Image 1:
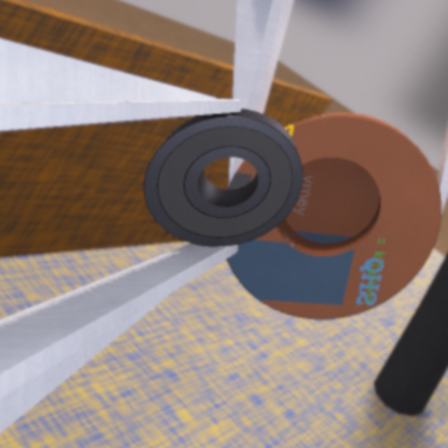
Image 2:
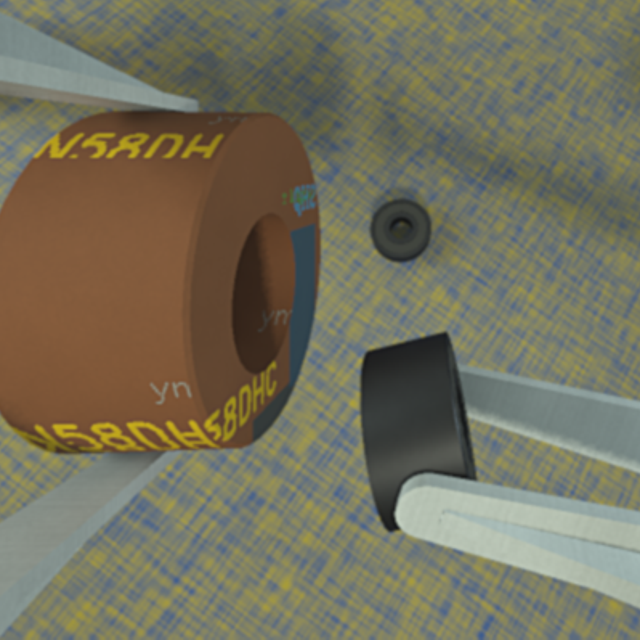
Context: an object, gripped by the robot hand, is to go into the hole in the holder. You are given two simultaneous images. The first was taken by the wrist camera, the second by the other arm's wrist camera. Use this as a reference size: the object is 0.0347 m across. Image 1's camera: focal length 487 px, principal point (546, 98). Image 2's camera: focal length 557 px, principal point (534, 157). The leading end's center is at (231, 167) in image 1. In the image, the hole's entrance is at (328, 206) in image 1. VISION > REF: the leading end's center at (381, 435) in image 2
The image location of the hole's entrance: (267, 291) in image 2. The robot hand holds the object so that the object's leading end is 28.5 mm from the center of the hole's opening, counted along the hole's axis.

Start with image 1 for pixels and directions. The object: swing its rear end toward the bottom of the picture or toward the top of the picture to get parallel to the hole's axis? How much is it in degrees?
6 deg up

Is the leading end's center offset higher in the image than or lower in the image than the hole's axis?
higher

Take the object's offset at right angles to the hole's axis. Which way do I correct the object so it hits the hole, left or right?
right

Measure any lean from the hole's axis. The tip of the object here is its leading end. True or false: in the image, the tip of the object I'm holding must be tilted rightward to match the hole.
True
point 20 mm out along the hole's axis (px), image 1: (324, 219)
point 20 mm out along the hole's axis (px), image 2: (356, 289)
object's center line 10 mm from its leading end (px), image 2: (429, 422)
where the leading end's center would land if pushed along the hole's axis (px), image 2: (240, 440)
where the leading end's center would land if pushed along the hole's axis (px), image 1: (253, 156)
